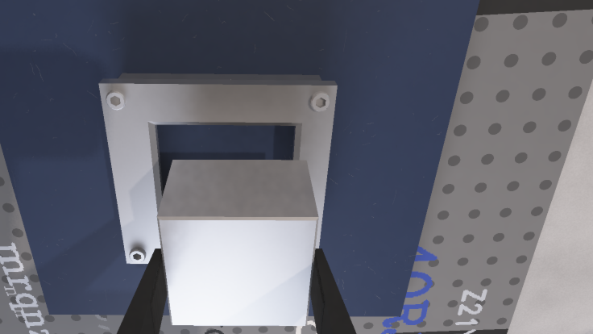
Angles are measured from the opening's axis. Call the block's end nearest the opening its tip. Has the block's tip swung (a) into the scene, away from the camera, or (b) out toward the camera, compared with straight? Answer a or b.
b

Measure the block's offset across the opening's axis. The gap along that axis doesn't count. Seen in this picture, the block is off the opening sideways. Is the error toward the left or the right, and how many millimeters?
Toward the right, 5.7 mm

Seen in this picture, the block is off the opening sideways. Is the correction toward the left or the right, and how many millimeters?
Toward the left, 5.7 mm

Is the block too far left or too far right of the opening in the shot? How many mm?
Right, 5.7 mm

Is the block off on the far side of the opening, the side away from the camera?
Yes

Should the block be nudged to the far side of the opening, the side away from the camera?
No

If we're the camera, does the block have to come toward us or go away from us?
toward us
